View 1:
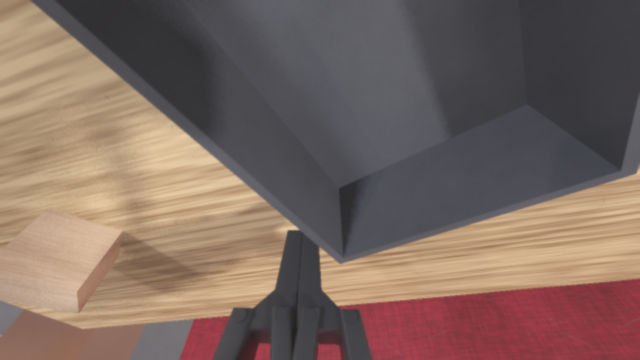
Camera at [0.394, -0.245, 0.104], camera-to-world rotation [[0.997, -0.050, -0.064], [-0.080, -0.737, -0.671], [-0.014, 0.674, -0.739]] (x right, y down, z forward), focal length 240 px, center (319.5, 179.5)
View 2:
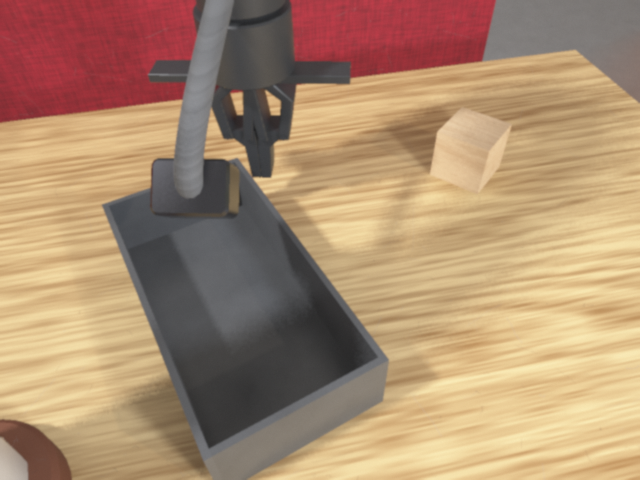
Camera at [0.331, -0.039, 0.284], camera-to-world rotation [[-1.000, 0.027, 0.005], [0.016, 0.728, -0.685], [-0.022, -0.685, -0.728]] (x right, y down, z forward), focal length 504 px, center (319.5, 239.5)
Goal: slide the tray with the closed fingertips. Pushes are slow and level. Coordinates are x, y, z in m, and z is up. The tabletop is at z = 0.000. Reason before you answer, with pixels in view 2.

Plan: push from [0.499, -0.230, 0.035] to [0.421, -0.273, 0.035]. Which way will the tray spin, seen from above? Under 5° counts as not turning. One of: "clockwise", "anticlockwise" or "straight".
Center of mass: [232, 301]
Path: [54, 296] to [190, 243]
Looking along the push, its line passes 0.046 m left of the center of mass.
Pushing on the left turns it clockwise.
Answer: clockwise
